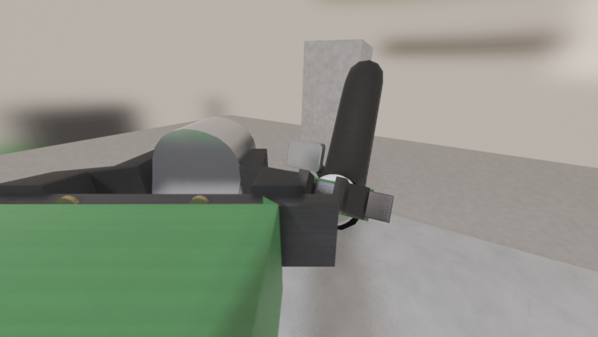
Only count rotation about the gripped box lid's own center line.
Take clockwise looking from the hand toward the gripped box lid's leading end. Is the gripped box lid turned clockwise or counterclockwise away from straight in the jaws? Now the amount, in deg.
Clockwise, 16 deg
